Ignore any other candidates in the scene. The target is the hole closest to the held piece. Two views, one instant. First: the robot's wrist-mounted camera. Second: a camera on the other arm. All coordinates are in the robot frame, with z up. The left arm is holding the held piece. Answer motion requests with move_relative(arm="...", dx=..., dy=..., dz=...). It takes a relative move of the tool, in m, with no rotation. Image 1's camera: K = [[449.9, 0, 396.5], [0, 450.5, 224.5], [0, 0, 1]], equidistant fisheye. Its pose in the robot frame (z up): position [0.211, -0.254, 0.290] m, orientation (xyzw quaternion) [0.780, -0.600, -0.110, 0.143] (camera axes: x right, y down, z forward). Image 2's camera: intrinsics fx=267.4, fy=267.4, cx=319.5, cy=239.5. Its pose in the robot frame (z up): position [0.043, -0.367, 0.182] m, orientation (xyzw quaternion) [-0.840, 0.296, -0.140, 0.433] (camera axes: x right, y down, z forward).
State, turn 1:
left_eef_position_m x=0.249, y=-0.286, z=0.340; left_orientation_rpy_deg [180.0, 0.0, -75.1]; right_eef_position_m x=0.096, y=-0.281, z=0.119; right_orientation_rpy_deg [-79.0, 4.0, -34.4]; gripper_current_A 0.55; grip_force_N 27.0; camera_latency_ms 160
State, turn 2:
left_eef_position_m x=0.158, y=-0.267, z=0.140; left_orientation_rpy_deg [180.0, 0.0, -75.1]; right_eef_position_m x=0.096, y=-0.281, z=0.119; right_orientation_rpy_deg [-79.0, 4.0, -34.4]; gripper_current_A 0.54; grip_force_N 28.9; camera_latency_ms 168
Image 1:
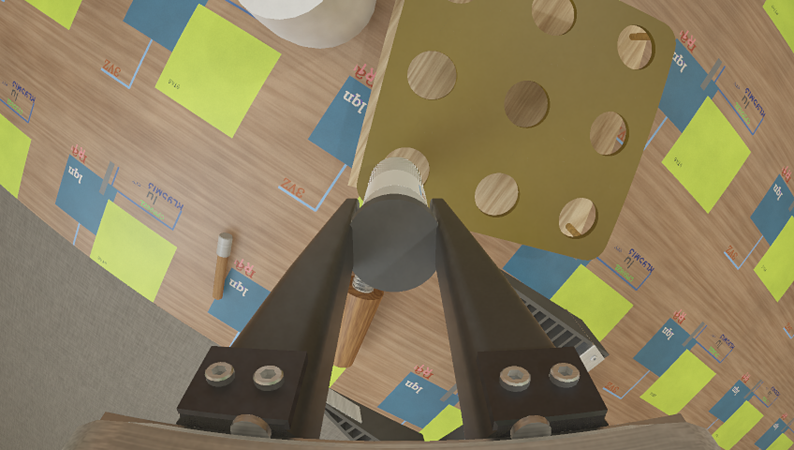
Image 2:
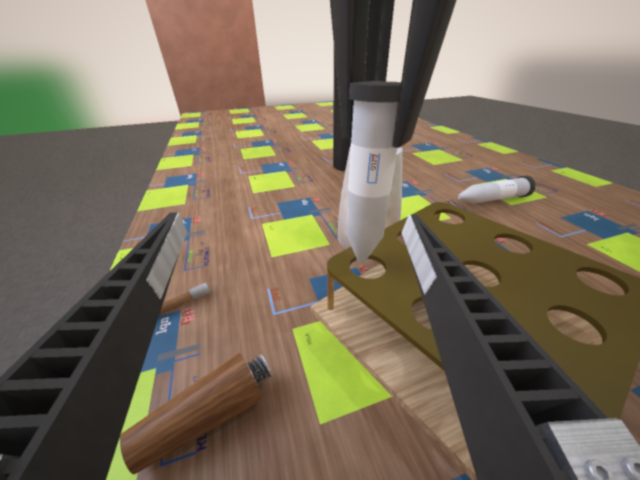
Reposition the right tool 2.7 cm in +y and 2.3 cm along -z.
move_relative(arm="right", dx=0.000, dy=0.027, dz=-0.023)

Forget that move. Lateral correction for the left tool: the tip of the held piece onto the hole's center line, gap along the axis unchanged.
move_relative(arm="left", dx=0.001, dy=-0.005, dz=0.000)

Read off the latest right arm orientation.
[-79.0, 4.0, -34.4]
